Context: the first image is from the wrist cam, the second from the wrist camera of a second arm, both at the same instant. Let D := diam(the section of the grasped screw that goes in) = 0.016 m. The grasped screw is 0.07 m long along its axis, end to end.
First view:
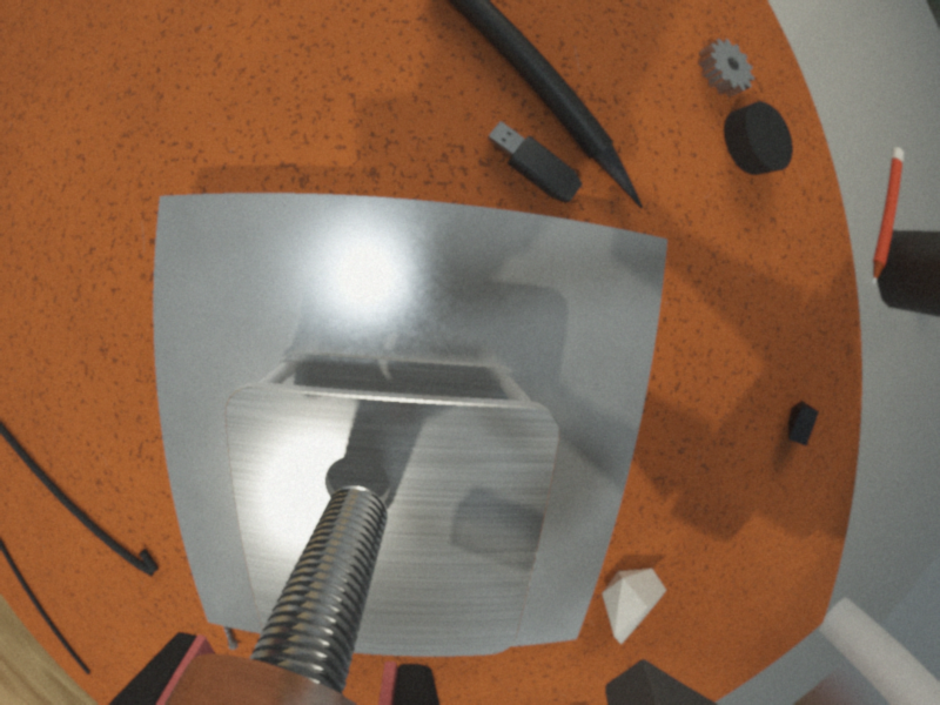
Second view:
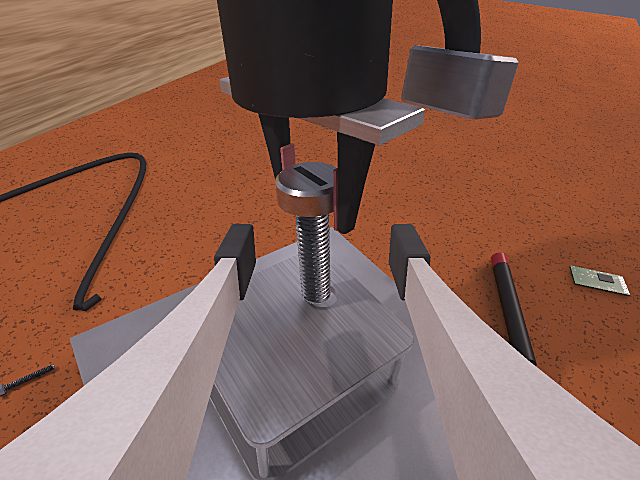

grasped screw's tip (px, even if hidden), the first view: [357, 510]
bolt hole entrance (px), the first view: [356, 484]
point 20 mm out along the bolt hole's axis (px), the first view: [346, 529]
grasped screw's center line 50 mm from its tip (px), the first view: [297, 672]
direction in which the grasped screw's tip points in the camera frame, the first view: [-0.02, -0.20, 0.98]
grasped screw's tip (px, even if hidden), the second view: [316, 294]
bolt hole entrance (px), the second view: [322, 295]
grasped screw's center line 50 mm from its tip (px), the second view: [312, 215]
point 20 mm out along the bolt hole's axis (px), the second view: [324, 269]
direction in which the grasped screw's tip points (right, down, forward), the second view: [0.03, 0.80, 0.59]
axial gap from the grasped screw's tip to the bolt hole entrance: 4.6 mm
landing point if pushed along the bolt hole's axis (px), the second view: [315, 299]
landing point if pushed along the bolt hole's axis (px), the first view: [359, 501]

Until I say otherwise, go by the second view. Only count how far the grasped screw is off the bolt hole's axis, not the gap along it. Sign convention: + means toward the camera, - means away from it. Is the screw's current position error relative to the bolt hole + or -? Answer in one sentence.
The error is +.

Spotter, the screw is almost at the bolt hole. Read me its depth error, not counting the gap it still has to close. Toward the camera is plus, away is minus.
+3.7 mm

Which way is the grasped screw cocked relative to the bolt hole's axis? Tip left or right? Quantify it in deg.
right, 4.5°

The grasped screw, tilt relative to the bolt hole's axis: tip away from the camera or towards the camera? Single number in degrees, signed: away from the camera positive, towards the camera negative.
-4.0

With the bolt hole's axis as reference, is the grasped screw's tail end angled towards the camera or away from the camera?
away

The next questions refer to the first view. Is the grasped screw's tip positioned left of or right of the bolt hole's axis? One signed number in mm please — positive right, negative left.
+1.7
